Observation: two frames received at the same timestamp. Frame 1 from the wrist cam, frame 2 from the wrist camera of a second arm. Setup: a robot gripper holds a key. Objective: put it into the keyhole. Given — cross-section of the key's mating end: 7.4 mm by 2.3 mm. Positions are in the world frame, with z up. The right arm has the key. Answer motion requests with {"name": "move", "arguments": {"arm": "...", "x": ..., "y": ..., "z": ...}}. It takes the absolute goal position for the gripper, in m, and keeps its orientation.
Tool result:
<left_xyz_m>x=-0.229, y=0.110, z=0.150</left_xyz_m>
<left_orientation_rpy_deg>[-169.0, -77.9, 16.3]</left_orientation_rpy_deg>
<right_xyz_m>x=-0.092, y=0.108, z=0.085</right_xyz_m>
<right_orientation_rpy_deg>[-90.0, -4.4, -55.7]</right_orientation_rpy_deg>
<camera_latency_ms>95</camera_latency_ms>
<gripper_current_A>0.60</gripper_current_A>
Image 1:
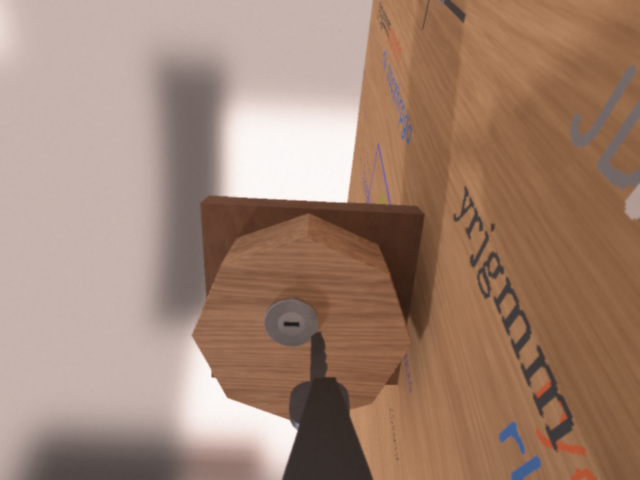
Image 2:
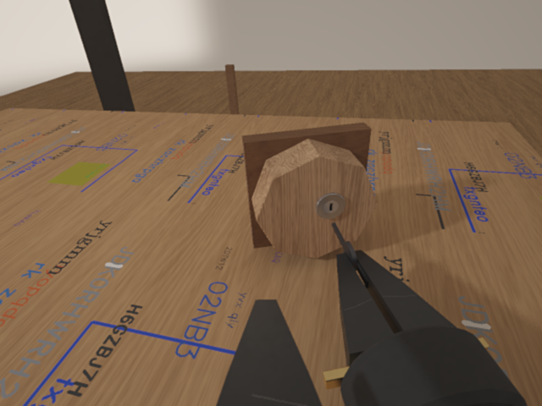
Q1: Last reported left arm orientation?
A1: [-169.0, -77.9, 16.3]
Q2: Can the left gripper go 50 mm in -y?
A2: {"name": "move", "arguments": {"arm": "left", "x": -0.229, "y": 0.060, "z": 0.150}}
